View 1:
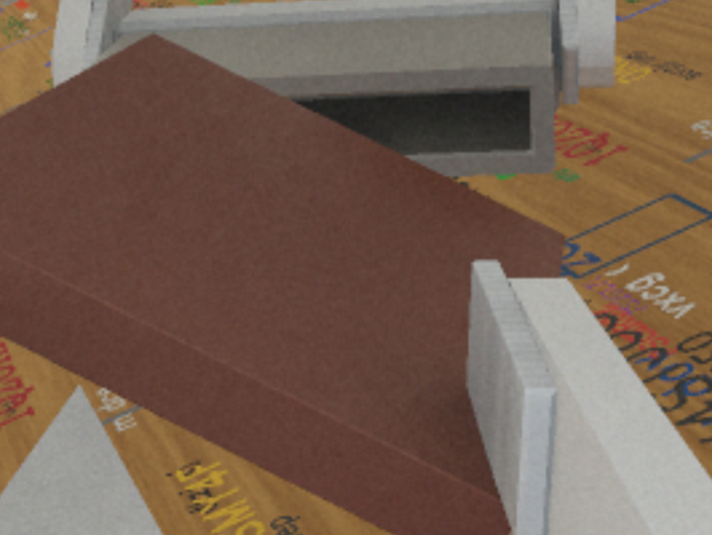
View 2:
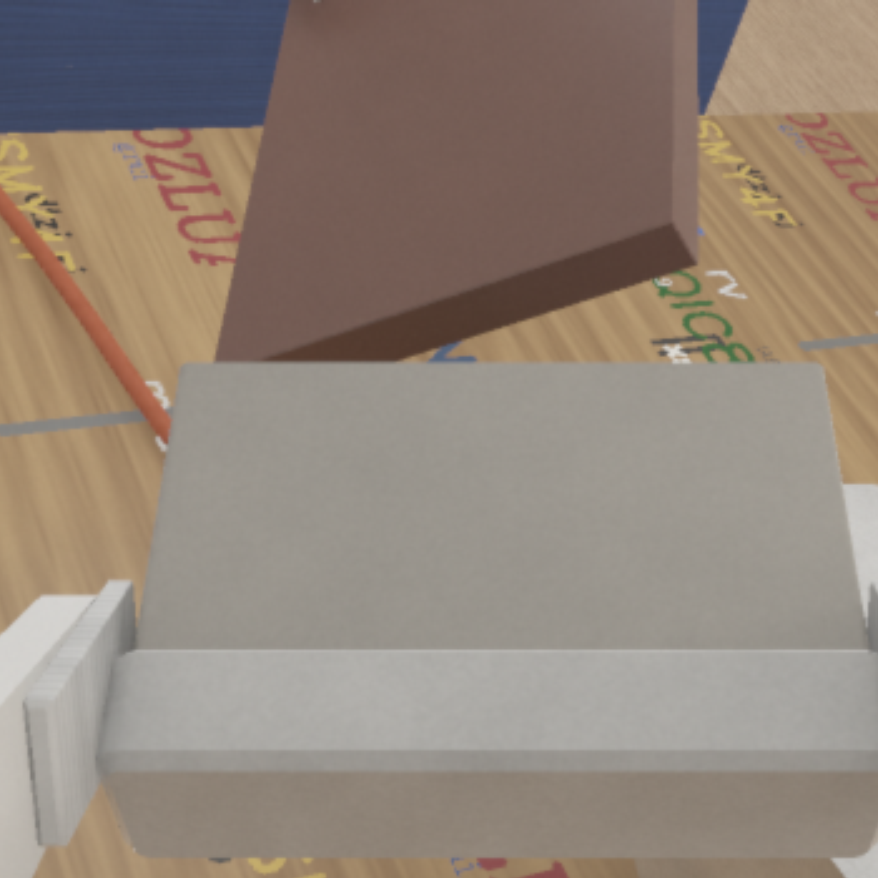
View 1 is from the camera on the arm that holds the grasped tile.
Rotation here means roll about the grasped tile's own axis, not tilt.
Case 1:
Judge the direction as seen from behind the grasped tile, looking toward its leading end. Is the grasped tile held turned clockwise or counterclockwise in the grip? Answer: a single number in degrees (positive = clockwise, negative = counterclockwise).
24
